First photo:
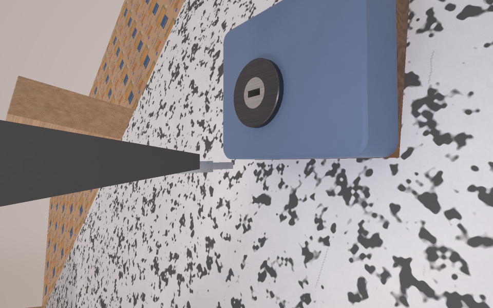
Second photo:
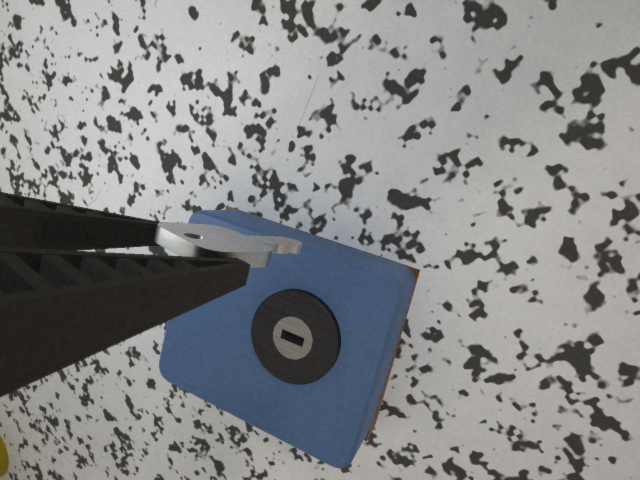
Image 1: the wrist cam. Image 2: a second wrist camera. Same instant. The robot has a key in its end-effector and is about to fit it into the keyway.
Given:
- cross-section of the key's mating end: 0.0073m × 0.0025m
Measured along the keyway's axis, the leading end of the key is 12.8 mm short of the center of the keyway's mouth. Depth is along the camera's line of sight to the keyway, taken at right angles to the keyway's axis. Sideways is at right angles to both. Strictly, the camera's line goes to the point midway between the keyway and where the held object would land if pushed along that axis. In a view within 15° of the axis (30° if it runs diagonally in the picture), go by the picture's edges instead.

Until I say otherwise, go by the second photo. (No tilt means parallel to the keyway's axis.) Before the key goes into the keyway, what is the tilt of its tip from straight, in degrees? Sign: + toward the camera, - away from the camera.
+11°
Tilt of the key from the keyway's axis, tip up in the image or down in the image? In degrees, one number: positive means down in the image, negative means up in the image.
10
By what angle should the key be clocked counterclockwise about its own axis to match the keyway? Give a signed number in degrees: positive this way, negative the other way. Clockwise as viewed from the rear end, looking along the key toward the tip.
0
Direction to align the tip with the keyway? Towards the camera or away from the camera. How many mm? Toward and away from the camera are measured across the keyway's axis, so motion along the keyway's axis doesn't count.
20.1 mm away
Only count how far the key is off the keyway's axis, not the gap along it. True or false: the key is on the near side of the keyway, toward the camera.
True
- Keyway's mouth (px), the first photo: [253, 93]
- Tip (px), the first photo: [230, 165]
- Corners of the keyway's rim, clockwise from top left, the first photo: [248, 91], [259, 87], [259, 94], [248, 97]
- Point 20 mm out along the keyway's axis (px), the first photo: [214, 85]
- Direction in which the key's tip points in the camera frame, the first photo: [0.58, 0.02, 0.81]
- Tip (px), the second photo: [297, 245]
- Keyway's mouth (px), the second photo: [292, 338]
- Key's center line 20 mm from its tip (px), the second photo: [243, 244]
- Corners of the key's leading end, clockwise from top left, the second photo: [295, 239], [302, 242], [299, 251], [293, 248]
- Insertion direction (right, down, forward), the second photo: [0.37, -0.07, 0.93]
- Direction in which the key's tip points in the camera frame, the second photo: [0.58, 0.02, 0.81]
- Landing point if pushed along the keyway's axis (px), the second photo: [315, 241]
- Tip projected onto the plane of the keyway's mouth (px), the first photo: [254, 165]
